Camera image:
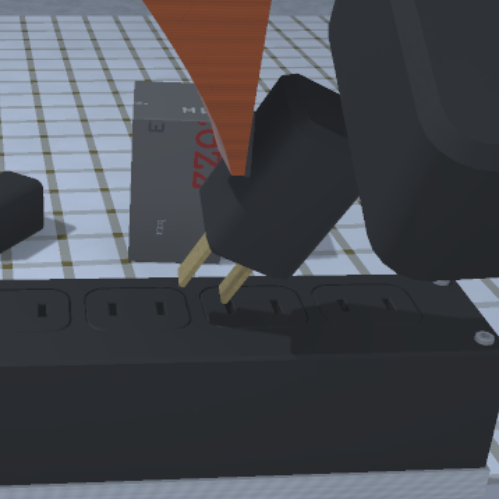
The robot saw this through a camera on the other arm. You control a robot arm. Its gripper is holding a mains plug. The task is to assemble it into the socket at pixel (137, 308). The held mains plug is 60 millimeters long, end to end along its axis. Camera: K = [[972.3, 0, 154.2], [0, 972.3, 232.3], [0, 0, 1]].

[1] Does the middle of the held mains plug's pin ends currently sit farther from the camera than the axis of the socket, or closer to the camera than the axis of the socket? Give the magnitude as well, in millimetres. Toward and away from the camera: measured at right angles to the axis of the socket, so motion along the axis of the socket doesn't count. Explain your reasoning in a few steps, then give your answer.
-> Tip at (200, 287), socket at (137, 308)
Gap along the axis ≈ 7.6 mm
Pushed straight in, it lands at (199, 312)
Its miss has a component of 1.4 px closer to the camera
Scale that way ≈ 1.95 px/mm
Offset = 1.4 / 1.95 = 0.7 mm
=> Closer, 0.7 mm
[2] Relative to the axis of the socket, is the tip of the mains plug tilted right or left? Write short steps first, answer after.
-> Tip at (200, 287)
50 mm back along its center line: (311, 145)
If it were straight, that would be at (214, 104)
The difference has a component of 98.7 px right
At about 4.26 px/mm, that's 98.7 / 4.26 = 23.2 mm
Its top leans asin(23.2 / 50) = 28° that way, so its tip points left
=> Left
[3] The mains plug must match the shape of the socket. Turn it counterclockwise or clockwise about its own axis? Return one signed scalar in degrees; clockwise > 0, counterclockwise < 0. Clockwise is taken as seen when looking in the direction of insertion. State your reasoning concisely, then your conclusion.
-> Across its tip, its midline runs from (177, 278) to (223, 297)
Matched to the socket, that would run from (177, 278) to (223, 297)
So it's rolled about 0°
=> 0
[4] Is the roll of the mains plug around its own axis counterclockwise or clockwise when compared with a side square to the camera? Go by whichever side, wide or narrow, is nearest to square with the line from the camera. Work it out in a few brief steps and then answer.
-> Across its tip, its midline runs from (177, 278) to (223, 297)
Square to the camera, that would run from (179, 271) to (222, 304)
So it's rolled about 28° counterclockwise
=> Counterclockwise
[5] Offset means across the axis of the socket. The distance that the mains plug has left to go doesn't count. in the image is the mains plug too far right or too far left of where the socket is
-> too far right
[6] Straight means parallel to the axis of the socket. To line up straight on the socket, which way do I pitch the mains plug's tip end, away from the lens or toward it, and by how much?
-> Toward the lens, 9°
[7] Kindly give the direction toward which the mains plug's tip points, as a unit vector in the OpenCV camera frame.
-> [-0.49, 0.69, 0.52]
